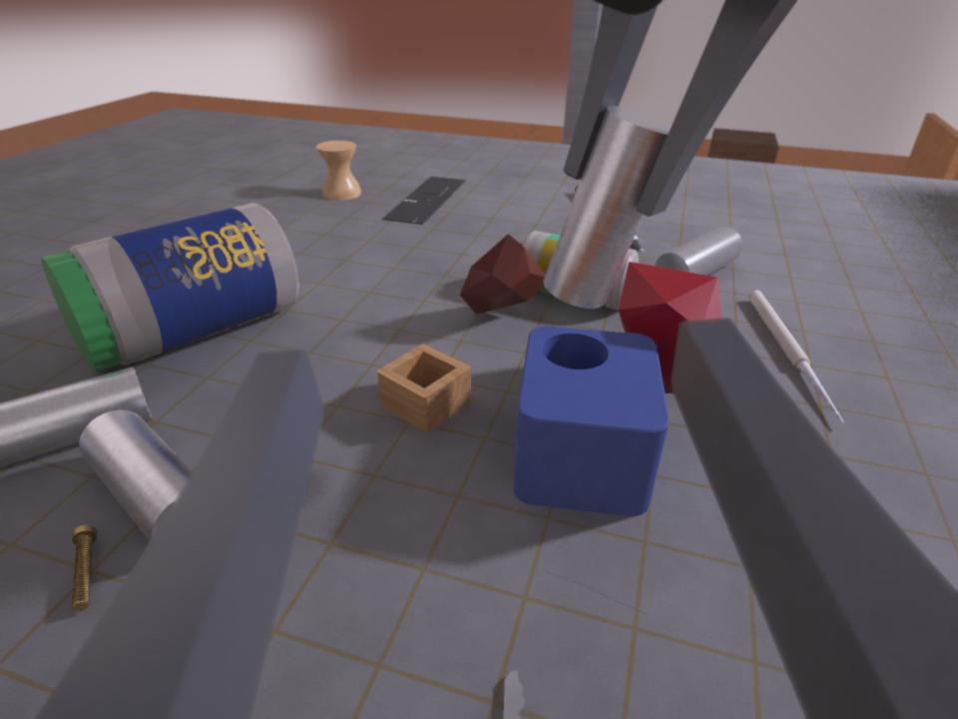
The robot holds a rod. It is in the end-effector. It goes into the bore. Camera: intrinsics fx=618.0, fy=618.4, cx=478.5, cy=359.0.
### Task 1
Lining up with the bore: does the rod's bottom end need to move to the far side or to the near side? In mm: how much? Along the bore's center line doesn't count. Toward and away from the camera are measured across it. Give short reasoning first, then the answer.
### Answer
Lower end at [574, 290], bore at [575, 350]
Gap along the axis ≈ 30.0 mm
Pushed straight in, it lands at [567, 353]
Its miss has a component of 3.2 px to the near side
Scale that way ≈ 1.26 px/mm
Offset = 3.2 / 1.26 = 2.5 mm
=> 2.5 mm to the far side

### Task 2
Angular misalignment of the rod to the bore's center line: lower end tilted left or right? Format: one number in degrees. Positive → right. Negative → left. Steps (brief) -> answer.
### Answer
Lower end at [574, 290]
50 mm back along its center line: [623, 170]
If it were straight, that would be at [588, 164]
The difference has a component of 35.7 px right
At about 2.86 px/mm, that's 35.7 / 2.86 = 12.5 mm
Its tail end leans asin(12.5 / 50) = 14° that way, so its lower end points left
=> -14

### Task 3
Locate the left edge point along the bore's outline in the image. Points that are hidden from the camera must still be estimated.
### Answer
[542, 347]

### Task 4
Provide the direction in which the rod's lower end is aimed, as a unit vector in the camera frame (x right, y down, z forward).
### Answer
[-0.26, 0.79, 0.56]

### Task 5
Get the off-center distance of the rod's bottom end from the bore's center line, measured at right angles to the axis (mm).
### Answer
4.0
